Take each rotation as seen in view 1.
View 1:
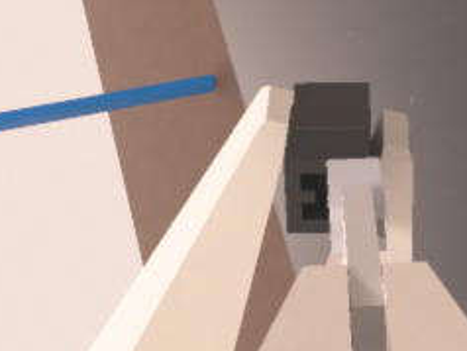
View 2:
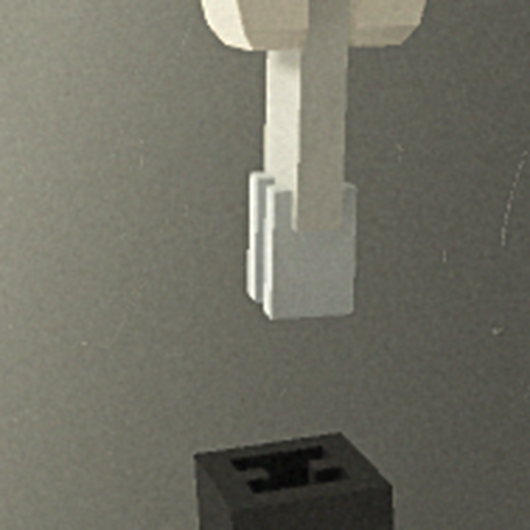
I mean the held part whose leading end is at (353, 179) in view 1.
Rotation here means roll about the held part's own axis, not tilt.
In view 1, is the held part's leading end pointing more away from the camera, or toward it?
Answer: away
